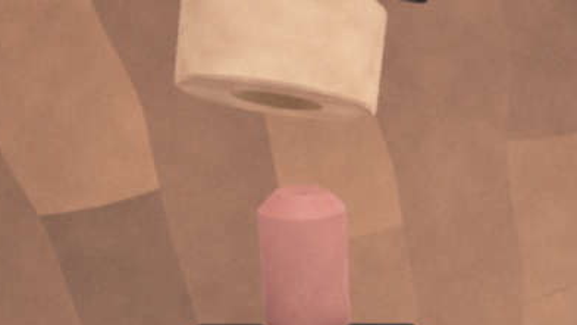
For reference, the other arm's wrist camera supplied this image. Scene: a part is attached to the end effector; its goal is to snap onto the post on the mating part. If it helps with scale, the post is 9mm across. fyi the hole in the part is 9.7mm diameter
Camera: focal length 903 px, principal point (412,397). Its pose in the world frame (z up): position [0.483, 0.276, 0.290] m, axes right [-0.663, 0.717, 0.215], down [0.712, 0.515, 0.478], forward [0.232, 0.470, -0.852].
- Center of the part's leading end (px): (276,101)
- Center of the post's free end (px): (300,190)
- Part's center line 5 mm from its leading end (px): (281,51)
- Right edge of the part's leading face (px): (375,115)
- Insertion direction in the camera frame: [0.00, 0.91, 0.42]
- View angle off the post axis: 78 deg
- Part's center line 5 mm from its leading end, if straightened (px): (273,49)
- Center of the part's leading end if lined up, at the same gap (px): (296,109)
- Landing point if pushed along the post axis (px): (281,177)
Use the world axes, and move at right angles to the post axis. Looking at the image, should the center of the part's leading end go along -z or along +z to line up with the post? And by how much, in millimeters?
7 mm +z
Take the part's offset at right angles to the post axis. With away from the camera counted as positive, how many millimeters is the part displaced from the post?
7 mm
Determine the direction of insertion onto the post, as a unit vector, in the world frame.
[0.74, 0.67, 0.08]
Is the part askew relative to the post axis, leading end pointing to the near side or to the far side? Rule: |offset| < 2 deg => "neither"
Near side
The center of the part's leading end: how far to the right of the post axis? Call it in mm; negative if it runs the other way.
-2
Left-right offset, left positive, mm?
2 mm
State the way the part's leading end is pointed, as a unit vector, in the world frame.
[0.81, 0.49, 0.32]
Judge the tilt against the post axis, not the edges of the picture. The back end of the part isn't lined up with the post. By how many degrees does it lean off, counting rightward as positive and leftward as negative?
+9°
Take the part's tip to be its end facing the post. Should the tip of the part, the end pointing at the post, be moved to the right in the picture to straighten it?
Yes
